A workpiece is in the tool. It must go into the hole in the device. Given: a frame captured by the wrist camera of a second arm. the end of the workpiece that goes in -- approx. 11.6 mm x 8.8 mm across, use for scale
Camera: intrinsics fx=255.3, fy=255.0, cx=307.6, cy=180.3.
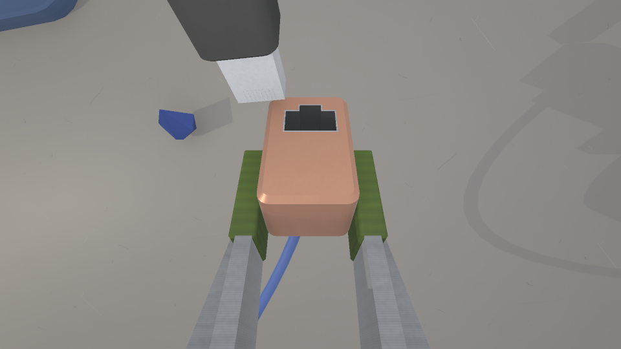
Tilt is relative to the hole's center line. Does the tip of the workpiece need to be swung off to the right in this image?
No.

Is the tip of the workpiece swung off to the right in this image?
Yes.

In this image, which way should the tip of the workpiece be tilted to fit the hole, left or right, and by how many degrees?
Left, 7.6 degrees

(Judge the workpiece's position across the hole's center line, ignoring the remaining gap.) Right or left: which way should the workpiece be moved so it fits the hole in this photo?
right

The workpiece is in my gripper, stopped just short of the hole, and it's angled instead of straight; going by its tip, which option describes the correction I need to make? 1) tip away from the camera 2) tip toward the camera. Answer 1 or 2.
2

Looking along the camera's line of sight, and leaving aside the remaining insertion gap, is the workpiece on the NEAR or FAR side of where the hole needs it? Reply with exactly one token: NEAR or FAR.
FAR

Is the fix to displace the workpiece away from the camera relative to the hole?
No

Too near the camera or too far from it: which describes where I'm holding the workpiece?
Too far from it.
